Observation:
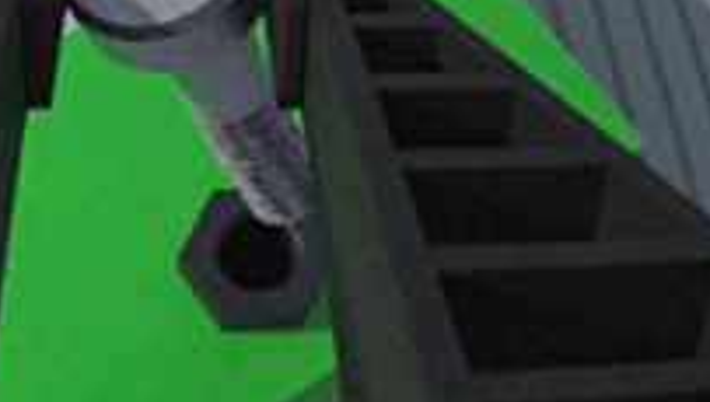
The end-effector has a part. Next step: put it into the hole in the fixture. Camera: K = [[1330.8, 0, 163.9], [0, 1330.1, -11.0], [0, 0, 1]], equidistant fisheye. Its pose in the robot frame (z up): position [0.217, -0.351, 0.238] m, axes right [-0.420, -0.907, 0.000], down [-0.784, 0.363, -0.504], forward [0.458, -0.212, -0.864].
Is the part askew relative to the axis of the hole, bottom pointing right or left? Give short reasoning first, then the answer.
Bottom at [283, 188]
30 mm back along its center line: [226, 80]
If it were straight, that would be at [307, 81]
The difference has a component of 79.5 px left
At about 9.6 px/mm, that's 79.5 / 9.6 = 8.3 mm
Its top leans asin(8.3 / 30) = 16° that way, so its bottom points right
Answer: Right
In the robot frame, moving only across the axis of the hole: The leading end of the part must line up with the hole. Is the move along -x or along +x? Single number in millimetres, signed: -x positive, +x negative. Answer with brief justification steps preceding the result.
Move right ≈ -1.6 mm, along [-0.61, -0.79, 0.00]
Move farther from the camera ≈ 2.6 mm, along [0.79, -0.61, 0.00]
x: -1.6 × -0.61 + 2.6 × 0.79 = 3.0 mm
Answer: -3.0
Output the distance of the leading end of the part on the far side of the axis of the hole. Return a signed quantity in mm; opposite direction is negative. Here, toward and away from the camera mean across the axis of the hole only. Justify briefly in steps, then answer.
Bottom at [283, 188], hole at [258, 250]
Gap along the axis ≈ 32.1 mm
Pushed straight in, it lands at [265, 269]
Its miss has a component of 16.9 px closer to the camera
Scale that way ≈ 6.43 px/mm
Offset = 16.9 / 6.43 = 2.6 mm
Answer: -2.6
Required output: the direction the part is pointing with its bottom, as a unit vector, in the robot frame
[-0.14, -0.24, -0.96]
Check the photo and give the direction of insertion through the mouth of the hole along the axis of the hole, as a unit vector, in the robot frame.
[0.00, 0.00, -1.00]
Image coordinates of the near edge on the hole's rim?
[251, 286]
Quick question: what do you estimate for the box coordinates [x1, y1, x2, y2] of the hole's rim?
[220, 214, 297, 287]
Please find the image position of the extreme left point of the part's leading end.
[247, 184]
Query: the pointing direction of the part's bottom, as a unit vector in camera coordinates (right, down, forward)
[0.28, 0.51, 0.82]
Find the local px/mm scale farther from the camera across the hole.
6.4
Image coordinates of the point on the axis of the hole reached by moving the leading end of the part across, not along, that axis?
[275, 167]
